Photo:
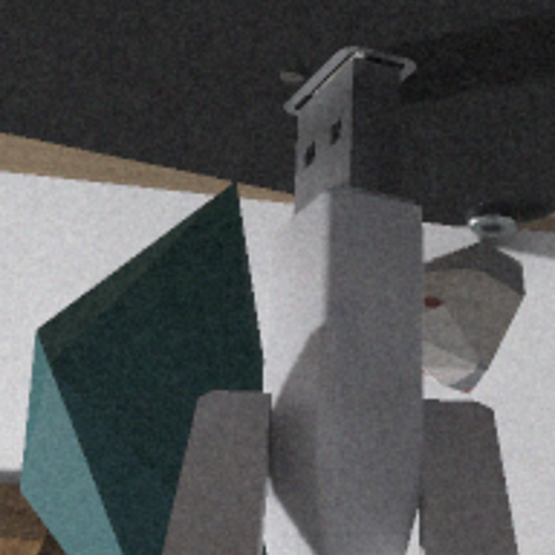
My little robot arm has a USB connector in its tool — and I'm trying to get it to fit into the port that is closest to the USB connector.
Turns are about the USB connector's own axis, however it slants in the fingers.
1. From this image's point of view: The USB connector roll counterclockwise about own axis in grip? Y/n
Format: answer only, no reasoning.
no
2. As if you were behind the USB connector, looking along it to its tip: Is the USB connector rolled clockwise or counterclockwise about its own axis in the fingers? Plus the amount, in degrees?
24 degrees clockwise
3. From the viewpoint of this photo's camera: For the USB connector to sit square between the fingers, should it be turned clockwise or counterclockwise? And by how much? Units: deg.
24 degrees counterclockwise
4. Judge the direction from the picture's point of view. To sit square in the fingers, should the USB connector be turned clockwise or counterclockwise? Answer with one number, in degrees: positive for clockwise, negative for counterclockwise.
-24
